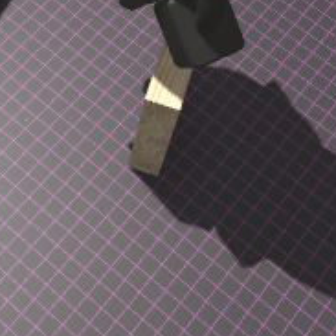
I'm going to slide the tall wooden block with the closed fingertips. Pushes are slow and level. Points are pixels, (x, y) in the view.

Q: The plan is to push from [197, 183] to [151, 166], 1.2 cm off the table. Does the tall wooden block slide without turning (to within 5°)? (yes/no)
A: no
